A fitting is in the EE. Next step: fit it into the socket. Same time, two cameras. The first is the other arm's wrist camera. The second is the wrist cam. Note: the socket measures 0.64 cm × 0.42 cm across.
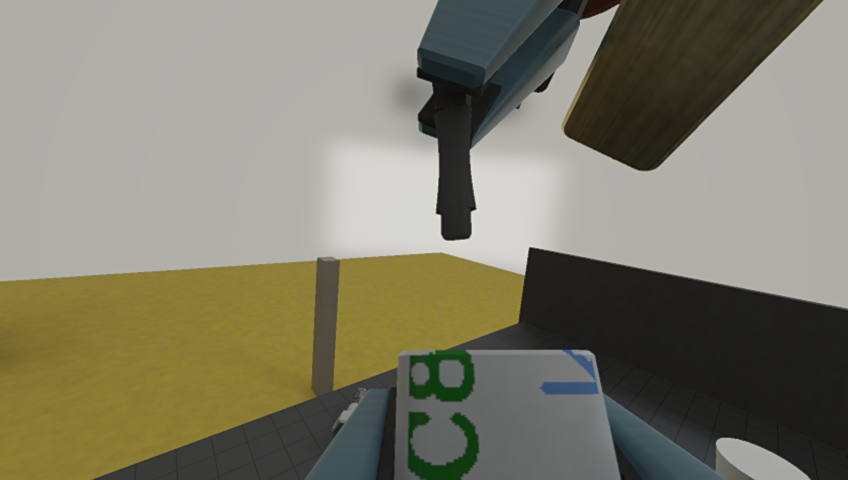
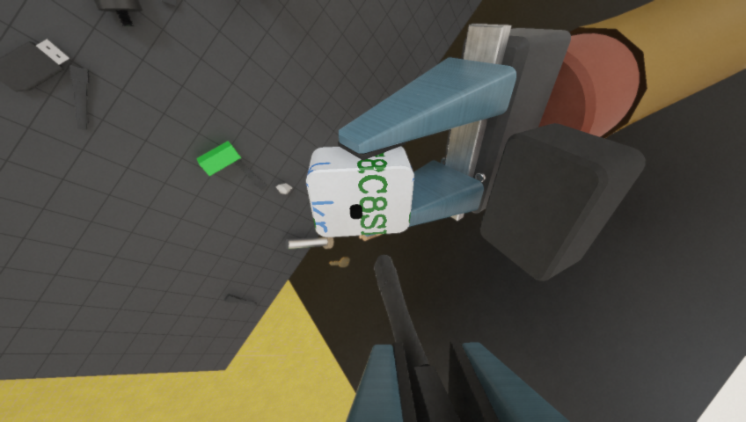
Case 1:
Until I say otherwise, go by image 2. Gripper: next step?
Tilt the fitting's rear end 7 degrees to the left, pivoting on its tip. Twist it 21 degrees anticlockwise, as seen from its rear end. Shift the fitting 6.3 mm to the left and 1.4 mm nearer to the camera. Then guide it straight in.
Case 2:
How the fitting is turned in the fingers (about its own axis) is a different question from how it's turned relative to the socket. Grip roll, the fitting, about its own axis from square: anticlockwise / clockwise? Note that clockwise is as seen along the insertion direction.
Clockwise
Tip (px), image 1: [456, 238]
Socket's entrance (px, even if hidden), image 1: [464, 356]
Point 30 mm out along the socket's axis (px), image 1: [457, 212]
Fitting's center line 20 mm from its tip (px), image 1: [453, 146]
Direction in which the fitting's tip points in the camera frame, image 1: [0.00, 0.96, -0.28]
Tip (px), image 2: [381, 261]
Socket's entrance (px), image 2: [356, 211]
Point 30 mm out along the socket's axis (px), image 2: [359, 288]
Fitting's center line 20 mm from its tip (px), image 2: [403, 331]
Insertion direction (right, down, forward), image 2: [-0.08, -0.61, 0.79]
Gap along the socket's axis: 20.9 mm
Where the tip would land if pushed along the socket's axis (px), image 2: [375, 213]
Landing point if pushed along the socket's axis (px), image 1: [461, 354]
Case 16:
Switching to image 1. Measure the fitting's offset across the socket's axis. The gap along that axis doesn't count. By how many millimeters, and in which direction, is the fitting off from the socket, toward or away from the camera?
6.4 mm toward the camera
